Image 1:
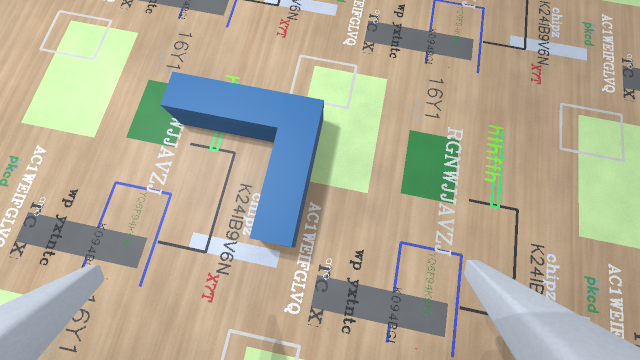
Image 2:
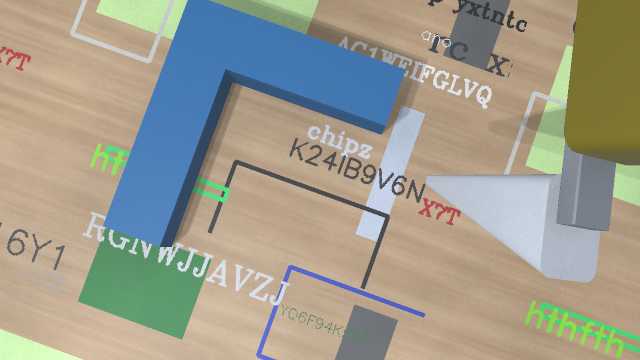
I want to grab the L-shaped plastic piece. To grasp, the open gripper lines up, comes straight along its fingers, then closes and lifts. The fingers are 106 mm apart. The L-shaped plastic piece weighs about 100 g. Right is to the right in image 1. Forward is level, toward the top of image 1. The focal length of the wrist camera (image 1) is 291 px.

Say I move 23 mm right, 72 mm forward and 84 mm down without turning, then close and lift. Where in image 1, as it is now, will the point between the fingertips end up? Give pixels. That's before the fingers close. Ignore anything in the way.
[339, 142]

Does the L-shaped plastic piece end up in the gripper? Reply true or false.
true

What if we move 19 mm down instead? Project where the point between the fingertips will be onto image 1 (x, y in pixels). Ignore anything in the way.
[290, 266]

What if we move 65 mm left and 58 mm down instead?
[164, 262]
